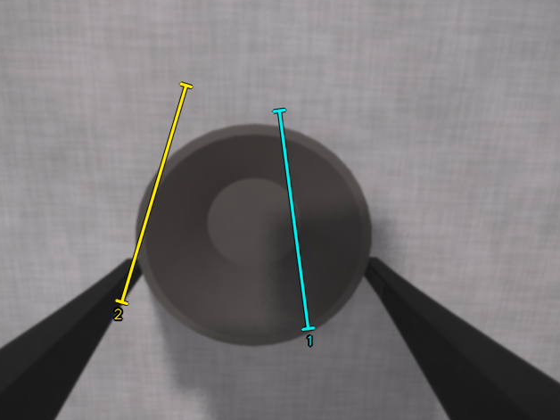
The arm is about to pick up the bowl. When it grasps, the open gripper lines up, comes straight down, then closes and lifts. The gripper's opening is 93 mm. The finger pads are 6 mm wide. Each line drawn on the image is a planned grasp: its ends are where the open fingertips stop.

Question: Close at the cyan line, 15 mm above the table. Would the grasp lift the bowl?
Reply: Yes
